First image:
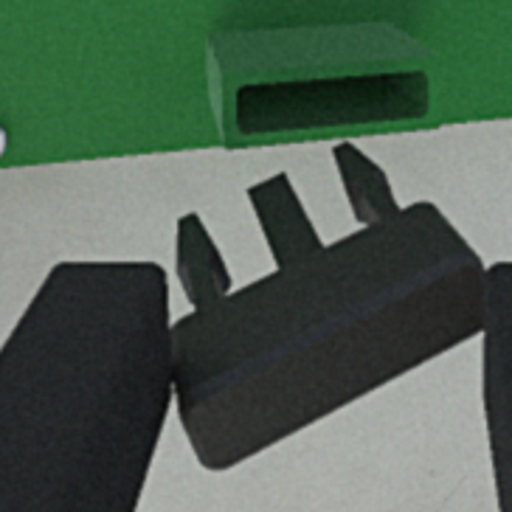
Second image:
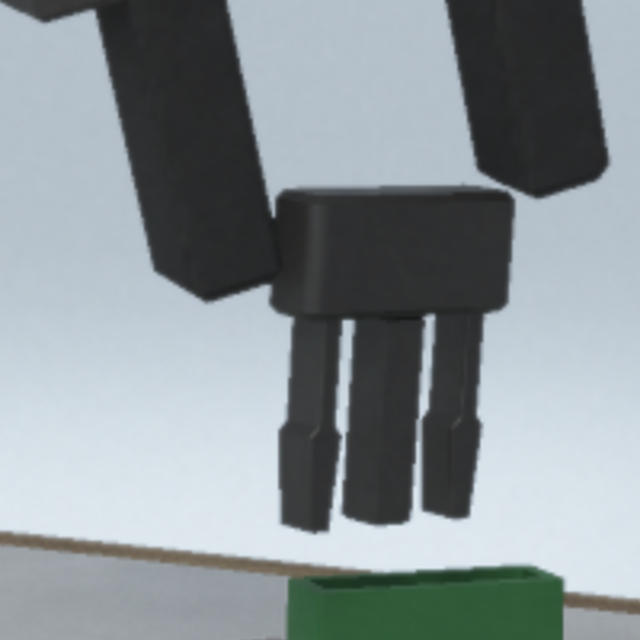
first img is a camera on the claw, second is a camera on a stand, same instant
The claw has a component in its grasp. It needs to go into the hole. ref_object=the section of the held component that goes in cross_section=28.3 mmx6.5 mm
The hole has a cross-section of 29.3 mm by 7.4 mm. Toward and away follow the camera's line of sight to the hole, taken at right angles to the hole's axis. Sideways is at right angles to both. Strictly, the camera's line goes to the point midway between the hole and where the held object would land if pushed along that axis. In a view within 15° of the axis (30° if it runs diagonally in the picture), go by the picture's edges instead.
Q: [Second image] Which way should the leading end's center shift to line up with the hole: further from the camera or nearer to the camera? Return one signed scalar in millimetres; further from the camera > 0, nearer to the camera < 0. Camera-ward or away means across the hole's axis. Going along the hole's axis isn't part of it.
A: +13.6

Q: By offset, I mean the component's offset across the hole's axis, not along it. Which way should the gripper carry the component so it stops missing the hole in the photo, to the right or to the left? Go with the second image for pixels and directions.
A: It should carry it to the right.

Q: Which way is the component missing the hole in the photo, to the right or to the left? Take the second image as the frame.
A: It's missing it to the left.

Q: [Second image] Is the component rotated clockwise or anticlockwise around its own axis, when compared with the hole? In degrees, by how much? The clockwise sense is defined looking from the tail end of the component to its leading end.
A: 19 degrees anticlockwise

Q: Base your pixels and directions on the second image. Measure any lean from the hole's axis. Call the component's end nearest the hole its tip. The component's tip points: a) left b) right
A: a

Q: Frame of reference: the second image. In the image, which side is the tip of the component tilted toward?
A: Left

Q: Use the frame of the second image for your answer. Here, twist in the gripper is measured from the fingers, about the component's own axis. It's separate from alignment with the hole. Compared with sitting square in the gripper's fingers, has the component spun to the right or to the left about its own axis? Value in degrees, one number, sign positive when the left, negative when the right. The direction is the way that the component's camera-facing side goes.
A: -20

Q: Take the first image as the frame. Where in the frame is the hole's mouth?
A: [335, 101]

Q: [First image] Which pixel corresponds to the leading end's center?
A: [272, 199]

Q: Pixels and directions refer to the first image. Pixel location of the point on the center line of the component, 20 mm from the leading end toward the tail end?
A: [304, 267]

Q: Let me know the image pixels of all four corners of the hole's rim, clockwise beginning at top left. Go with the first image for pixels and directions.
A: [235, 85], [428, 69], [429, 117], [237, 135]

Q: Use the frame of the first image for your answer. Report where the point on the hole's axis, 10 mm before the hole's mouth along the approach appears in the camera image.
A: [350, 120]

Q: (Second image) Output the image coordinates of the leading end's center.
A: [375, 521]

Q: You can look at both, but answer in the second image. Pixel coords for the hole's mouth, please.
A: [426, 578]

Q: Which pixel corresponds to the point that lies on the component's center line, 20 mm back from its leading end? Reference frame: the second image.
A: [386, 357]

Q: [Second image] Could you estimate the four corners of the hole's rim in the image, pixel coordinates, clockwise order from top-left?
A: [306, 579], [521, 567], [545, 577], [327, 590]

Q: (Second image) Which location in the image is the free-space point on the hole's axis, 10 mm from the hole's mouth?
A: [427, 499]

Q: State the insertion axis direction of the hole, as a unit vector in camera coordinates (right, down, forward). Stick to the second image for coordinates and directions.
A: [-0.01, 0.98, 0.21]

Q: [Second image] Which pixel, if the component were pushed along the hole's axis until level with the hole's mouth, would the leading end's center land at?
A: [374, 597]

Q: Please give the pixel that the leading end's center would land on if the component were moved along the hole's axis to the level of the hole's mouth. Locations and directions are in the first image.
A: [263, 175]
